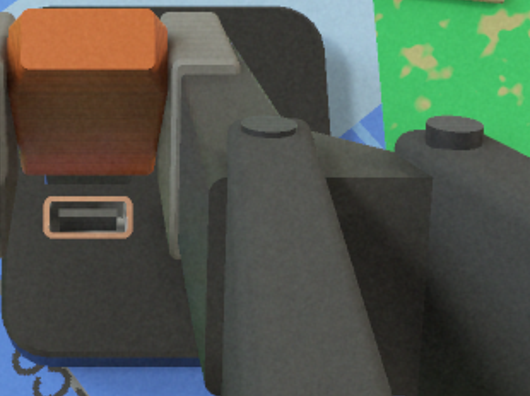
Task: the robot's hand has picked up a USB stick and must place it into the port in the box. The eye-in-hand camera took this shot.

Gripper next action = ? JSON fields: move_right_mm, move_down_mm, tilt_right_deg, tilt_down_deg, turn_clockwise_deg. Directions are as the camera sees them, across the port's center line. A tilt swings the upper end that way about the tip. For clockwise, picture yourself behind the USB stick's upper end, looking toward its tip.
{"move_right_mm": 0.1, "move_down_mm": -0.1, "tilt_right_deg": 0, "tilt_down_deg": 0, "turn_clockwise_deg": 0}
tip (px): (87, 169)
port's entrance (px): (88, 217)
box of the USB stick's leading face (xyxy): [45, 154, 130, 184]
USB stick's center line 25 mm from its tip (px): (87, 115)
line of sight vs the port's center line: 13°
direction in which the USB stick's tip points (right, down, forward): [0.00, 0.35, 0.94]
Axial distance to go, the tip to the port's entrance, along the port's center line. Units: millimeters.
Hard to tell from nearly end-on: probably 23 to 45 mm. A side view would settle it.
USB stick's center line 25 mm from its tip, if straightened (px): (87, 115)
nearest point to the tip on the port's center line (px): (88, 168)
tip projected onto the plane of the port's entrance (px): (87, 217)
